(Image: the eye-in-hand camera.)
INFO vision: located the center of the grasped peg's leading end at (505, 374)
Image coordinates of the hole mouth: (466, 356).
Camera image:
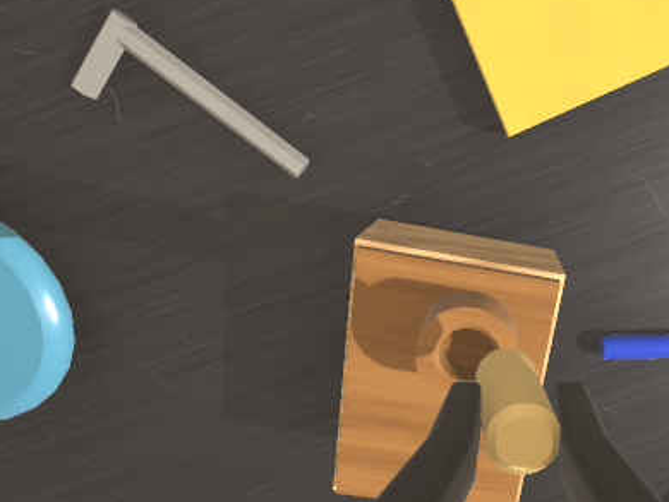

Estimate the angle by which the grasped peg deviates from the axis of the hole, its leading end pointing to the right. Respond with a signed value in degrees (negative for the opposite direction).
-4
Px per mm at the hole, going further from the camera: 3.3
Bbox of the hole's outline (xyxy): [438, 329, 495, 382]
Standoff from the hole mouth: 20 mm
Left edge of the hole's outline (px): (438, 355)
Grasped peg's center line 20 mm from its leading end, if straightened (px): (506, 407)

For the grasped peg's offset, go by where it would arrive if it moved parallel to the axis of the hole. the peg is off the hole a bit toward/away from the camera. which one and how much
toward, 3 mm

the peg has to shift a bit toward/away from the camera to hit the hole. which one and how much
away, 3 mm

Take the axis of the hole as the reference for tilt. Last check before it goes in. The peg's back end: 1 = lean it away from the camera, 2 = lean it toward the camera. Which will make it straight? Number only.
1

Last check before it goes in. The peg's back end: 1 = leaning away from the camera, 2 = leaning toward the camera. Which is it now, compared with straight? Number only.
2
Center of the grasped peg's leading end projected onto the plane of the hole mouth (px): (504, 348)
